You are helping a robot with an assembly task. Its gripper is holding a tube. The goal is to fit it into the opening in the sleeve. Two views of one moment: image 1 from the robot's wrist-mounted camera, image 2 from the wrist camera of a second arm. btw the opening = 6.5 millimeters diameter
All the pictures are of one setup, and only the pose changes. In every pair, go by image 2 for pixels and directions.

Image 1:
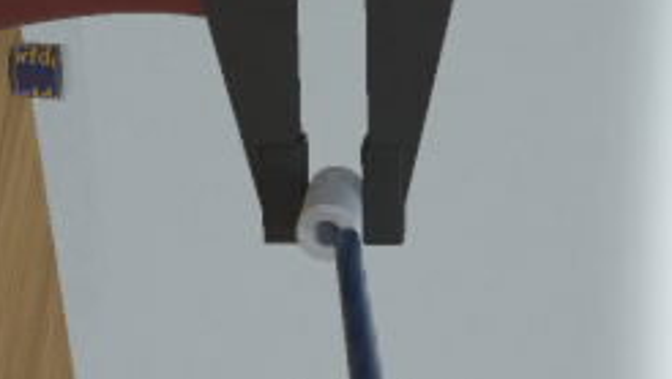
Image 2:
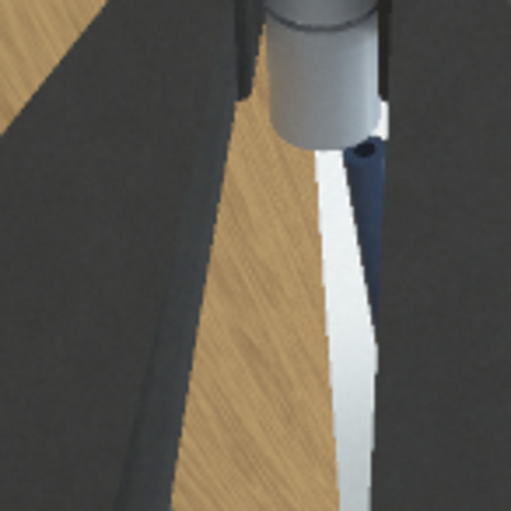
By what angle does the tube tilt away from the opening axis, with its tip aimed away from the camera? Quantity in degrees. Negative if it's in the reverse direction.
3

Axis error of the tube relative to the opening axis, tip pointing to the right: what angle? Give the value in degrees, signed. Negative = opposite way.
-7

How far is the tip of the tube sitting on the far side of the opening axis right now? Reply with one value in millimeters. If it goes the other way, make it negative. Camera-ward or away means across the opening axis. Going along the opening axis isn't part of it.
-0.9
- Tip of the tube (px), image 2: (364, 149)
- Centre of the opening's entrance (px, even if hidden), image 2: (325, 114)
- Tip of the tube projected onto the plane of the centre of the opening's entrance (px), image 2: (364, 118)
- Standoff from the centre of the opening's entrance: 5.2 mm

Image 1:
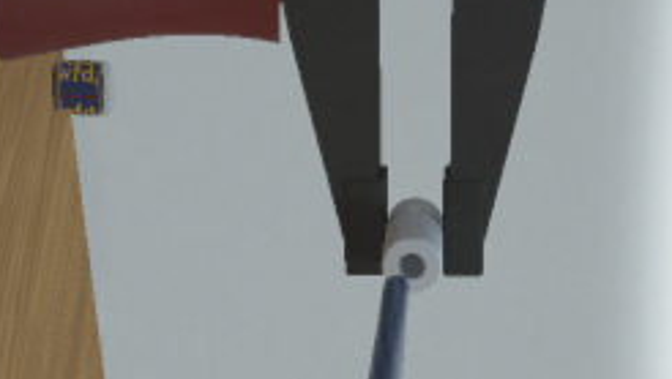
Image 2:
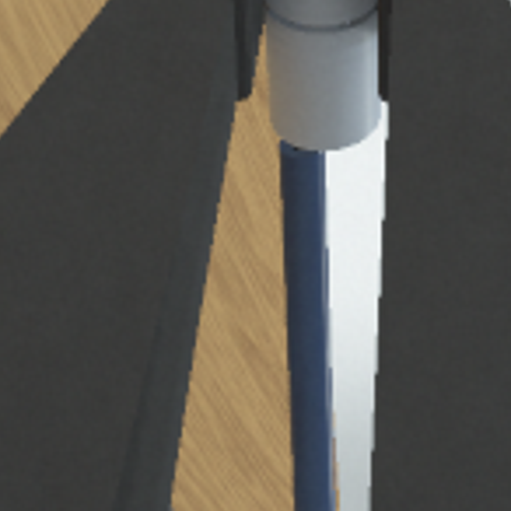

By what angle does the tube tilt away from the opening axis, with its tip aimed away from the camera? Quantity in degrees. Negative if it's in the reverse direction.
10

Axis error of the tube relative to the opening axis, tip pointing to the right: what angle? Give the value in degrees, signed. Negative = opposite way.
0

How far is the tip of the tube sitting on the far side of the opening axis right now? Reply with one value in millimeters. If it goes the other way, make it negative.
2.6
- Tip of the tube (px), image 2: (301, 144)
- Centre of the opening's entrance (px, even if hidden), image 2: (325, 114)
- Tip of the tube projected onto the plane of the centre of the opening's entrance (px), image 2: (300, 102)
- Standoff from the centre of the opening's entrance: 7.2 mm
